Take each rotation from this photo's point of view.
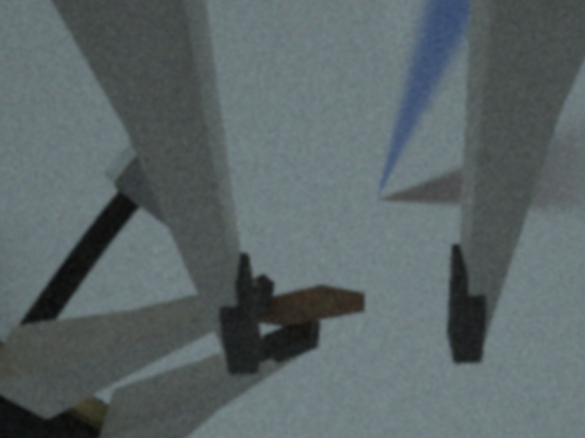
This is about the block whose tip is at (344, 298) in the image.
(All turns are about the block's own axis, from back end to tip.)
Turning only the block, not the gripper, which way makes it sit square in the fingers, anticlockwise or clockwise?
Clockwise

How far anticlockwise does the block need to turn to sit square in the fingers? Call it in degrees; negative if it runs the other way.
-26

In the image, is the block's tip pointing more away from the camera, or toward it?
Toward
